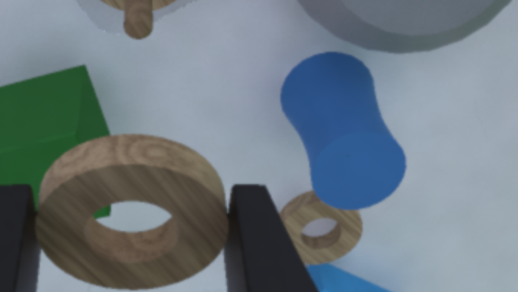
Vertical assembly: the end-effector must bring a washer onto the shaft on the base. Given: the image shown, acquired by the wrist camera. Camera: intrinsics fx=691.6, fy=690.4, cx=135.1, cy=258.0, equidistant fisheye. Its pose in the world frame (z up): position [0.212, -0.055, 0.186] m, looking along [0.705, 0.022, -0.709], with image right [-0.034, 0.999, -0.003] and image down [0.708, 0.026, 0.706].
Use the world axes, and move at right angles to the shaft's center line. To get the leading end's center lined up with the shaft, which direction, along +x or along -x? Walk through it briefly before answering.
Move right ≈ 1.0 mm, along [-0.03, 1.00, 0.00]
Move to the far side ≈ -10.6 mm, along [1.00, 0.03, 0.00]
x: 1.0 × -0.03 + -10.6 × 1.0 = -10.6 mm
=> -x
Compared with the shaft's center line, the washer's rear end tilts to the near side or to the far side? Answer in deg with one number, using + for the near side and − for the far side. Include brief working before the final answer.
If it were straight, the washer would be seen about 40° from end-on
It's seen about 47° from end-on
Its rear end leans 47 - 40 = 7° to the far side, so its leading end points to the near side
=> -7
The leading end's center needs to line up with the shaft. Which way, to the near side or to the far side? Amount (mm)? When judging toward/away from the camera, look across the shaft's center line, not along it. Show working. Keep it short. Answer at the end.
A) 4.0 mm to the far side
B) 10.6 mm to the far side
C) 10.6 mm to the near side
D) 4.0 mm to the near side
Leading end at (132, 202), shaft at (138, 29)
Gap along the axis ≈ 44.4 mm
Pushed straight on, it lands at (133, 72)
Its miss has a component of 43.0 px to the far side
Scale that way ≈ 4.07 px/mm
Offset = 43.0 / 4.07 = 10.6 mm
=> C
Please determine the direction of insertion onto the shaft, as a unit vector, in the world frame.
[0.00, 0.00, -1.00]
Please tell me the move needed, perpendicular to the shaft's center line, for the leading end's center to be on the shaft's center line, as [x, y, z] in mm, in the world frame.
[-10.6, 0.7, 0.0]
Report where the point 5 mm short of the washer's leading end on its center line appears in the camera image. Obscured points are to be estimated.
(131, 224)
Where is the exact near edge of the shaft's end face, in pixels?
(138, 21)
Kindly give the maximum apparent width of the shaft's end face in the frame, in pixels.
17 px
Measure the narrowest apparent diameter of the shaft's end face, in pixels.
15 px
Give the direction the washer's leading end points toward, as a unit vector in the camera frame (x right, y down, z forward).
[0.00, -0.78, 0.62]
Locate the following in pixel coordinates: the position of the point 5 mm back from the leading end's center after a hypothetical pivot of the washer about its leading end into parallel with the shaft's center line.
(131, 222)
